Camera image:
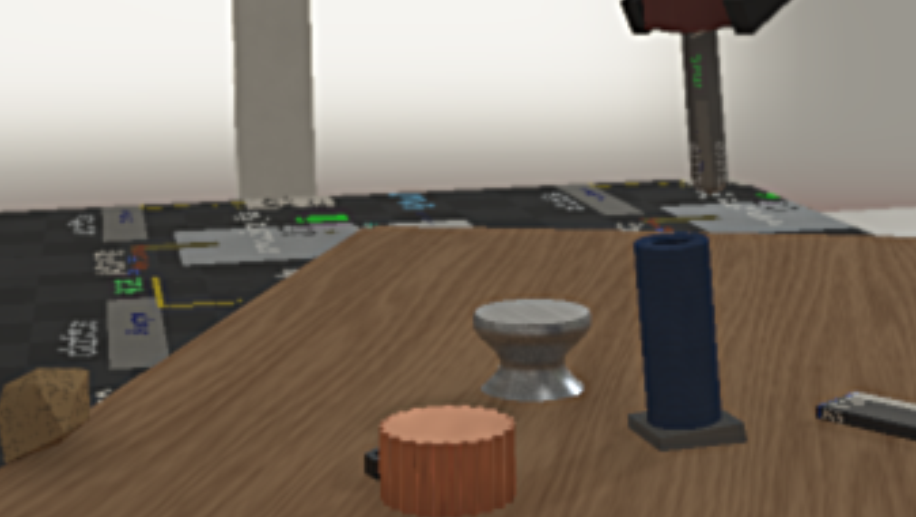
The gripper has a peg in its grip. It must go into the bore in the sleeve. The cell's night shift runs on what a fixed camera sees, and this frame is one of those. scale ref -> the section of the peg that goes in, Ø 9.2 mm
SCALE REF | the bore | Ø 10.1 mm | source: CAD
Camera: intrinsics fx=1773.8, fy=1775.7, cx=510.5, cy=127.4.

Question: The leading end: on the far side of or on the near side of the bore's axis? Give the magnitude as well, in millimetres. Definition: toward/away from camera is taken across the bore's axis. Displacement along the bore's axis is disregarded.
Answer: Unclear from this view: probably between 12.0 mm to the near side and 2.0 mm to the far side. A closer look or another angle would help.
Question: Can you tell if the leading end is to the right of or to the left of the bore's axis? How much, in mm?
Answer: Right, 10.6 mm
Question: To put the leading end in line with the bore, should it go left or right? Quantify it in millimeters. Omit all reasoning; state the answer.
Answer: Left, 10.6 mm
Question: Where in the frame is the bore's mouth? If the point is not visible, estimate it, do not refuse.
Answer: (671, 239)
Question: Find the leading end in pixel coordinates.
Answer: (710, 193)
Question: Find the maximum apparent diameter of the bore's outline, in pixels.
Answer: 40 px
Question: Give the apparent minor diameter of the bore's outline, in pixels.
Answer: 8 px
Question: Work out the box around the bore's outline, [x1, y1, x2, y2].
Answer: [650, 235, 691, 244]
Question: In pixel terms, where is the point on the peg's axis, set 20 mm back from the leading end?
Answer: (704, 113)
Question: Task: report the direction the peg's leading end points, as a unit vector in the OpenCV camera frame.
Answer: [0.09, 0.99, 0.14]
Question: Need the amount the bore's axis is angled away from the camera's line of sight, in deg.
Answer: 78 degrees
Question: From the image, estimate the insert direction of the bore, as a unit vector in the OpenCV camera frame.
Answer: [0.09, 0.99, 0.14]
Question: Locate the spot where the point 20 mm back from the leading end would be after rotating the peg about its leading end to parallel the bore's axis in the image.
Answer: (704, 113)
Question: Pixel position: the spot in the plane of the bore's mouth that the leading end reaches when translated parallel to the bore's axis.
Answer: (714, 239)
